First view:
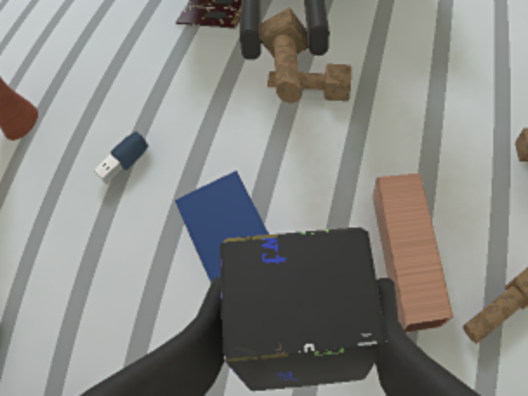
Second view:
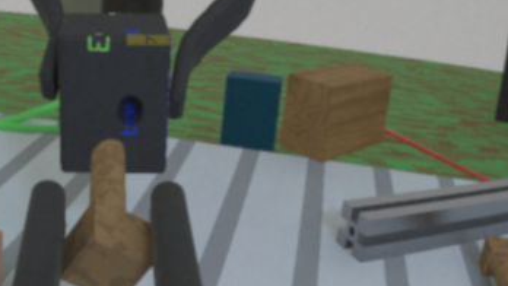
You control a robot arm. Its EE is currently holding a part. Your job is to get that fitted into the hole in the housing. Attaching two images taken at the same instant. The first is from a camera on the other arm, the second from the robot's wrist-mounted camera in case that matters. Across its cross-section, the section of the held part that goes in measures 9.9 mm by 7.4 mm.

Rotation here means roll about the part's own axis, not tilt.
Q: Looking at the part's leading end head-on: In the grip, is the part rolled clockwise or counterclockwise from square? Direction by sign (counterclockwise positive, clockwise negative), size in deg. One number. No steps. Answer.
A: +31
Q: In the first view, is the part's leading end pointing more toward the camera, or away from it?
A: toward
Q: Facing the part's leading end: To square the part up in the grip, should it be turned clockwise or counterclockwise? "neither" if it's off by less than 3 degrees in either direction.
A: clockwise
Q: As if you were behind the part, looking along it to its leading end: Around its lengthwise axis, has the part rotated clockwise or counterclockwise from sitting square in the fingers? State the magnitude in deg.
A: clockwise, 31 degrees
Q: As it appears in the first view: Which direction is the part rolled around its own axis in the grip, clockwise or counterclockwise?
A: counterclockwise
